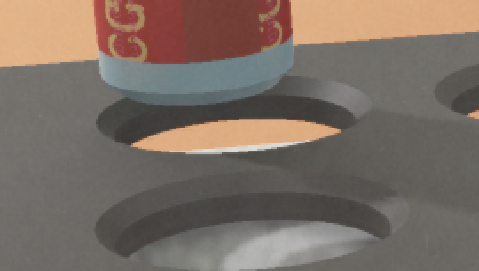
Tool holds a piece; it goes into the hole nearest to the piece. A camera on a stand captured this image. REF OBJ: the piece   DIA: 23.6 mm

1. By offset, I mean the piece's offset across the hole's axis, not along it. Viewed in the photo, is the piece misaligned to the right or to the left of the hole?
Left

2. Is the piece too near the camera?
No

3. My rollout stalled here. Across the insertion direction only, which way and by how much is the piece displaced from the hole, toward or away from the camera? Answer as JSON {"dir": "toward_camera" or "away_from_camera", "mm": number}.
{"dir": "away_from_camera", "mm": 2}
